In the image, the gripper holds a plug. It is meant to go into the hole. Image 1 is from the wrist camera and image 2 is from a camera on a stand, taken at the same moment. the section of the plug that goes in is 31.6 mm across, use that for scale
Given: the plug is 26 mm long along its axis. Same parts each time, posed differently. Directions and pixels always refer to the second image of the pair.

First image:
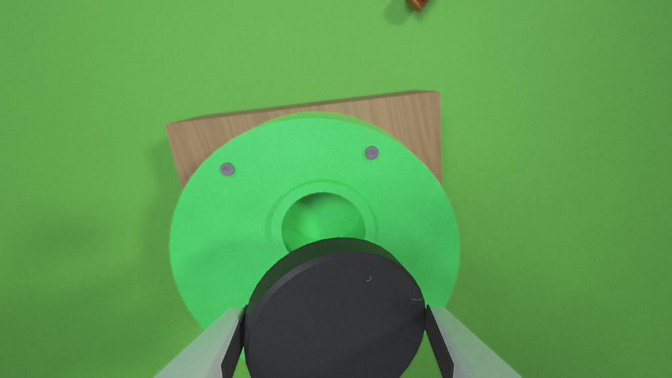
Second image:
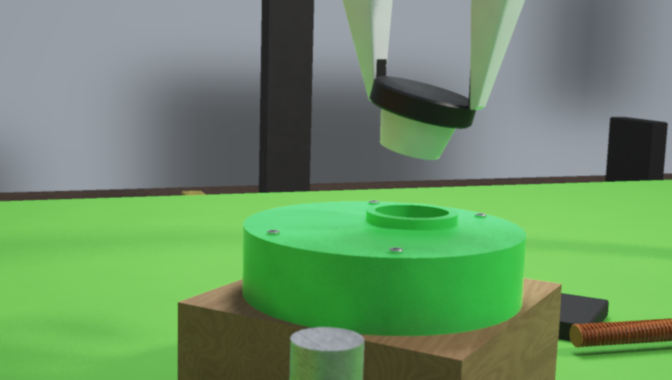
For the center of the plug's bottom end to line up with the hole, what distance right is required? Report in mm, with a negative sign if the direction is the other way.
2.1
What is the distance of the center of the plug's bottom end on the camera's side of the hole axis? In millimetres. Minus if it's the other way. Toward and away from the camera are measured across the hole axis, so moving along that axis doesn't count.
3.4
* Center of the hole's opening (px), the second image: x=412, y=211
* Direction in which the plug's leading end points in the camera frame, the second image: [-0.24, 0.93, 0.27]
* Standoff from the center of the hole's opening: 26.9 mm

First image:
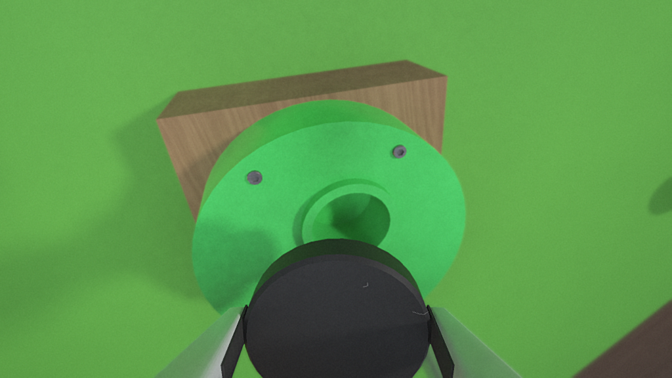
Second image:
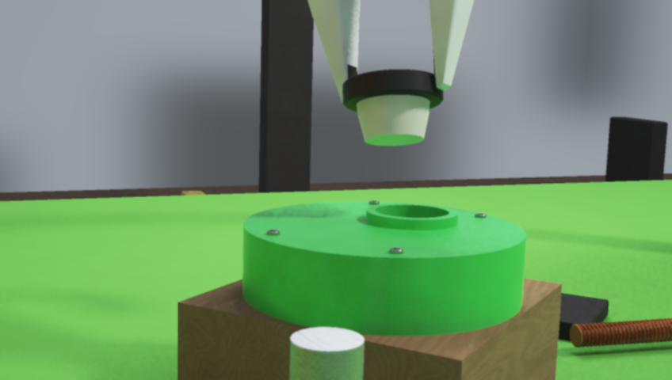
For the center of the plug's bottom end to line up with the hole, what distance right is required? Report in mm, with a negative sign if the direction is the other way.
8.9
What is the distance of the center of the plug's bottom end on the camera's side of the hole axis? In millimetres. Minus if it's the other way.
-9.8
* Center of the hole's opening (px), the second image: x=412, y=211
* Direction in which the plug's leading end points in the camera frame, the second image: [0.02, 0.99, -0.14]
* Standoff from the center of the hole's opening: 29.4 mm

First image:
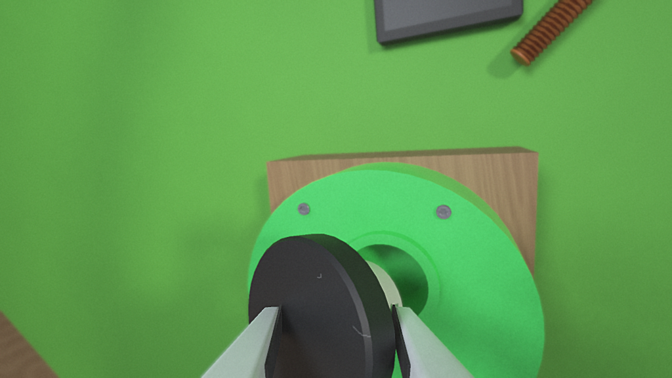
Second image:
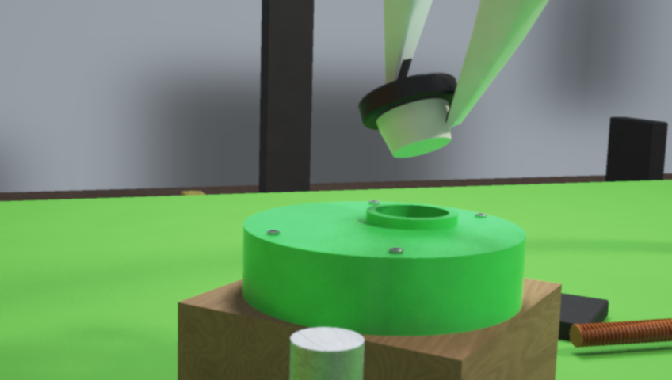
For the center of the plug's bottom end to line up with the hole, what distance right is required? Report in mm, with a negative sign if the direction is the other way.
-3.1
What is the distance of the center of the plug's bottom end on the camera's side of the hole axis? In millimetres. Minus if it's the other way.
-6.1
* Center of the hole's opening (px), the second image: x=412, y=211
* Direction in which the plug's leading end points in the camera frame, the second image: [0.24, 0.95, -0.21]
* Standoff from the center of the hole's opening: 27.0 mm
